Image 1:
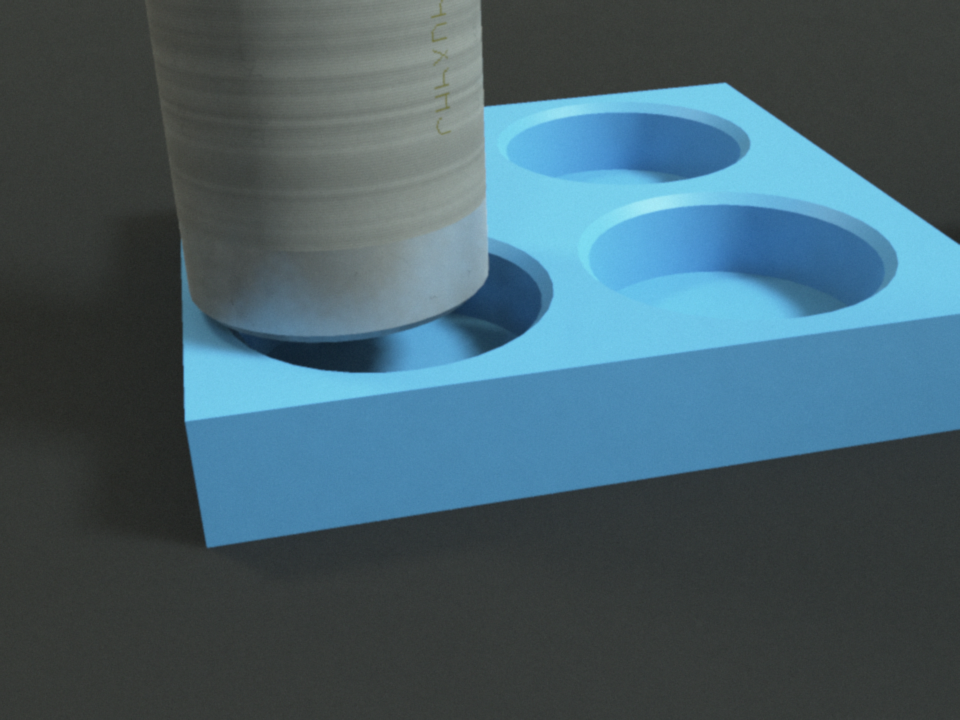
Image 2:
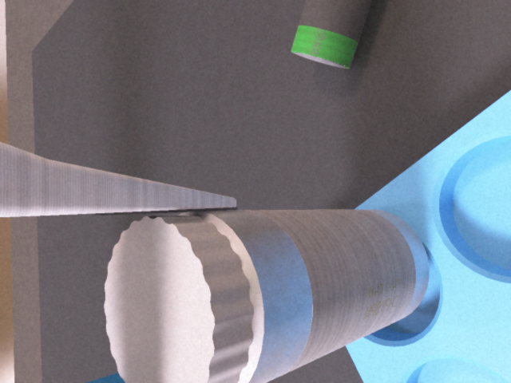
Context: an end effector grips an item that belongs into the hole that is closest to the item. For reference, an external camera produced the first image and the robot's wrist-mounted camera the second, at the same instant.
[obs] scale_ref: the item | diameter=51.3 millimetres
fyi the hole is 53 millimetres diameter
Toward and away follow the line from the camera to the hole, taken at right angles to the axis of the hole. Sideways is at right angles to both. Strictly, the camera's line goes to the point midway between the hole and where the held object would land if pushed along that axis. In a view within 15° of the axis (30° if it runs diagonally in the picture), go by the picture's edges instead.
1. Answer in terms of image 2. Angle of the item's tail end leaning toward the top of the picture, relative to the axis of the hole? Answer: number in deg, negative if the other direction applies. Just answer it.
0
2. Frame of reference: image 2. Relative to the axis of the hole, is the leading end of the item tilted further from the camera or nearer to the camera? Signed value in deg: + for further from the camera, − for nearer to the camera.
3
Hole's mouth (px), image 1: [388, 291]
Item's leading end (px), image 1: [341, 283]
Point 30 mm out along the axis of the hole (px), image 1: [376, 123]
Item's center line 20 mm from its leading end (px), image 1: [331, 172]
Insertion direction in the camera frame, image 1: [0.03, 0.87, 0.48]
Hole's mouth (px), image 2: [379, 282]
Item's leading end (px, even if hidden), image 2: [374, 264]
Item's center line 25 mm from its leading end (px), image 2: [346, 270]
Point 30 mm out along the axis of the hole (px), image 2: [342, 293]
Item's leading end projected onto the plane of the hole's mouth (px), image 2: [375, 264]
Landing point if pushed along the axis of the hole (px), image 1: [341, 290]
